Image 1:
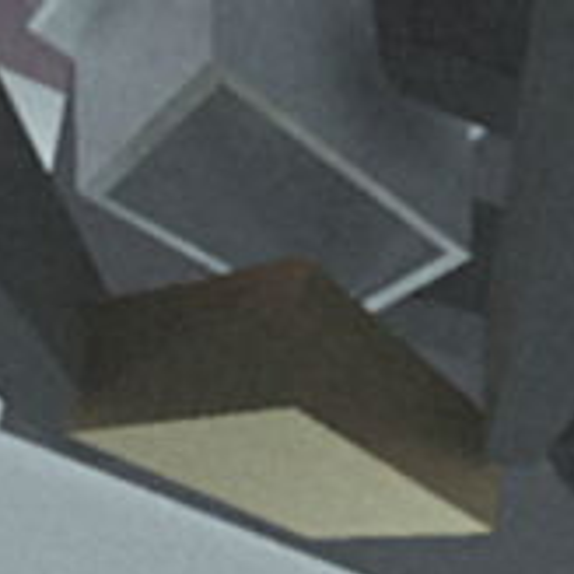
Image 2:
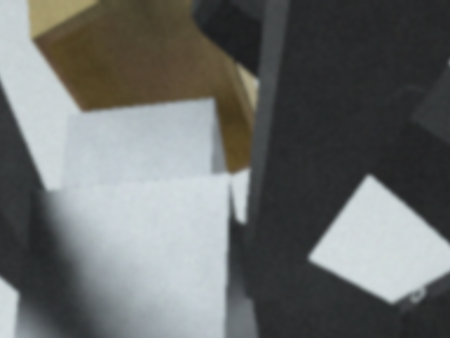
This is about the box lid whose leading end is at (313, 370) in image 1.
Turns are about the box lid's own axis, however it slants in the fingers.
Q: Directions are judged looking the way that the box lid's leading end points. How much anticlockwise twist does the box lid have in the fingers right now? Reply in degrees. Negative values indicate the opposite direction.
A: 31

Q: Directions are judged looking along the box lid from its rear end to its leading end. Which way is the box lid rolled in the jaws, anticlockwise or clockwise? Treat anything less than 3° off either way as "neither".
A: Anticlockwise

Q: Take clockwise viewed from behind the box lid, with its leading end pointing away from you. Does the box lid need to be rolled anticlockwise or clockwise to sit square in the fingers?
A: Clockwise

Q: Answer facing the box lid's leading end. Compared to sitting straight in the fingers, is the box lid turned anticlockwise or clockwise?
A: Clockwise

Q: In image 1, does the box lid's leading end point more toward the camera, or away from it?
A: Away
